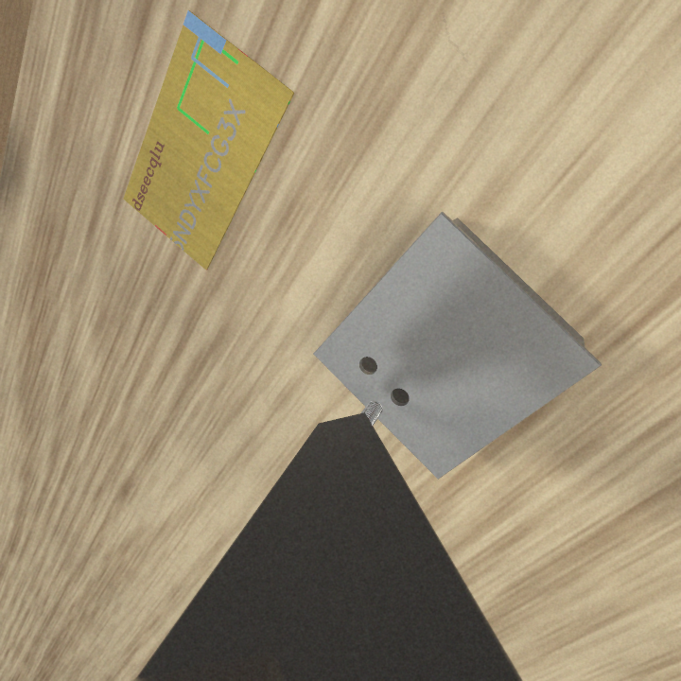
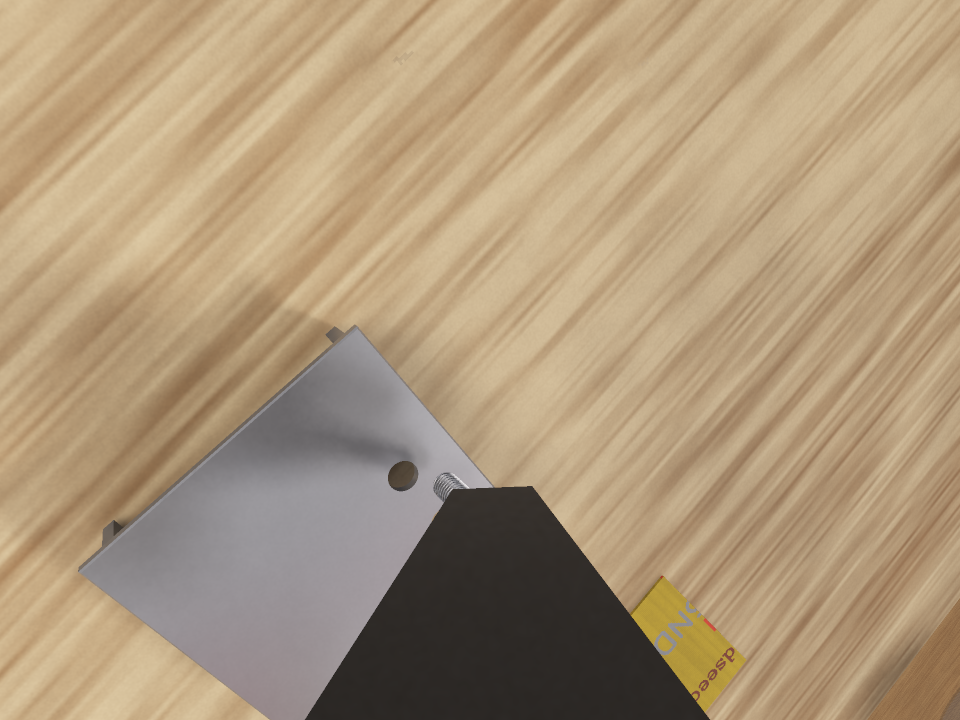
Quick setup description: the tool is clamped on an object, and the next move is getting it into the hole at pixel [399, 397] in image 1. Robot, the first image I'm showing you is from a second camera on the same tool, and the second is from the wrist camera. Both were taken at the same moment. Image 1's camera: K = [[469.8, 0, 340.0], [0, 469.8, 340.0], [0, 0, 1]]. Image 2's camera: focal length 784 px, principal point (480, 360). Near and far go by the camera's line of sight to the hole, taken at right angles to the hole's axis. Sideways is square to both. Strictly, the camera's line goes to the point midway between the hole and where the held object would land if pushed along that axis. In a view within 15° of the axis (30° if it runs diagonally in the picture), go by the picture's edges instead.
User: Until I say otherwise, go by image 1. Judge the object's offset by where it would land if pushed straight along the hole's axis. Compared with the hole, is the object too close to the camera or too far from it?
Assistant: Too far
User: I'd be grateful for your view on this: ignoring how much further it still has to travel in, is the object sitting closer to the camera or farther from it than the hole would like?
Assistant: farther
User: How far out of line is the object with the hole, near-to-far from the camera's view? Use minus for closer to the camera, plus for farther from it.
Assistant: +4.4 mm
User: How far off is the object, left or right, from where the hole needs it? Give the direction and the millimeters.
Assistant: 5.0 mm left
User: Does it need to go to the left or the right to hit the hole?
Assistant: right
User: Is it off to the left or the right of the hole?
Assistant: left
